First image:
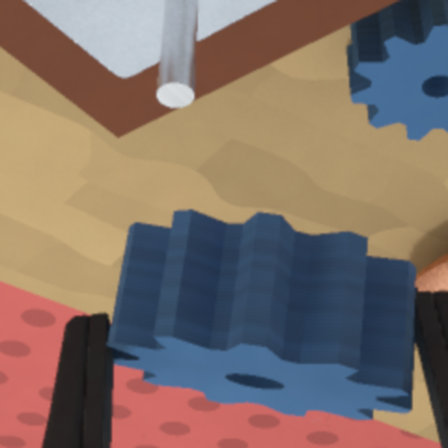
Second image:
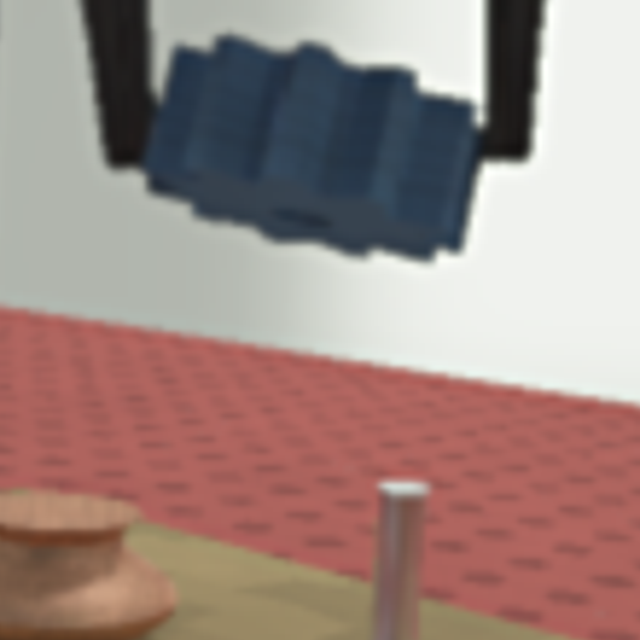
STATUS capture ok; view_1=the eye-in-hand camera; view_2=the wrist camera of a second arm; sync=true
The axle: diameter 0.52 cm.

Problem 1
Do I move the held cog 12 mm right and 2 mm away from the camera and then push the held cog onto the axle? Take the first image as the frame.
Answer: No. That move goes the wrong way. Swing the held cog's rear end 6° right and 16° towards the camera, pivoting on its leading end. Move the held cog 12 mm left and 2 mm away from the camera. Then guide it straight on.
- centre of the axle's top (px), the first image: (175, 95)
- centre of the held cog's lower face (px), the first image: (268, 262)
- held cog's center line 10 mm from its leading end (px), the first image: (258, 349)
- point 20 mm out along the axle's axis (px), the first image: (167, 216)
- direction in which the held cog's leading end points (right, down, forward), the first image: [0.19, -0.86, 0.48]
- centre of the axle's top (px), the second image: (403, 487)
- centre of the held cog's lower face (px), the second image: (301, 218)
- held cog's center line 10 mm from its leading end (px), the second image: (322, 126)
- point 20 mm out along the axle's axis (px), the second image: (417, 296)
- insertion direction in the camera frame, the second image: [-0.07, 1.00, 0.05]
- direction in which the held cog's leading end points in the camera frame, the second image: [-0.21, 0.96, -0.20]
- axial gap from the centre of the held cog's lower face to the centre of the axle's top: 27 mm
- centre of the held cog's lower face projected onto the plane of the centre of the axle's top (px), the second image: (283, 479)
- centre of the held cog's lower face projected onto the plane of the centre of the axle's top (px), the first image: (266, 88)
